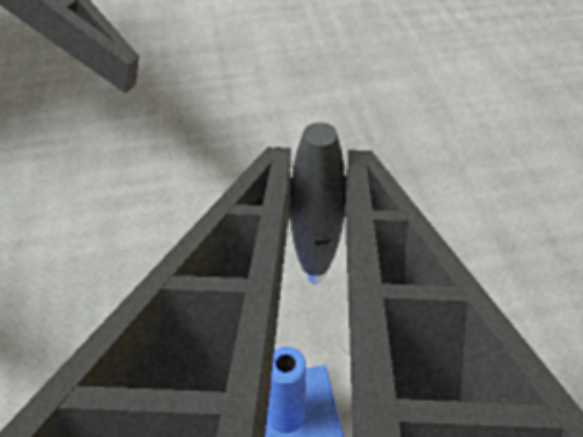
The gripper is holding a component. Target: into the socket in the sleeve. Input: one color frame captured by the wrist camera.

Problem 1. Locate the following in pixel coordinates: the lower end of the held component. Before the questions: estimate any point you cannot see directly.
(314, 279)
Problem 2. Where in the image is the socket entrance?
(285, 363)
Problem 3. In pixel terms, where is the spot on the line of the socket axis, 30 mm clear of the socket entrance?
(283, 265)
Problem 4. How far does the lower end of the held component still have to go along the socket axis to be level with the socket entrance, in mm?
28.3 mm
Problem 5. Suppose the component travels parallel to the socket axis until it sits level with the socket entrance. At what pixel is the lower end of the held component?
(313, 371)
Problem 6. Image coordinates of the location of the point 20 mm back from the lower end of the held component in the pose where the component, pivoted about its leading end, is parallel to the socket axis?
(315, 203)
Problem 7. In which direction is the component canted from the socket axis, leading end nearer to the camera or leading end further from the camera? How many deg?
2° further
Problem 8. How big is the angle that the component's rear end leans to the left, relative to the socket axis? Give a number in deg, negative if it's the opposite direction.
-1
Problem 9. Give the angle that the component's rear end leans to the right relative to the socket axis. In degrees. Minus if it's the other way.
1
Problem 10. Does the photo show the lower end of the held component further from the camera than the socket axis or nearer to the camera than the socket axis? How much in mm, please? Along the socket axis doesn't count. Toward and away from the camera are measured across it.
2.0 mm nearer
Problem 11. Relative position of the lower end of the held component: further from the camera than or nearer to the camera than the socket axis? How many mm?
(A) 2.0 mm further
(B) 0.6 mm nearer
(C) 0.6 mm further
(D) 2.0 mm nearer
D
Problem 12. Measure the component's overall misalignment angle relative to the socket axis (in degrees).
2
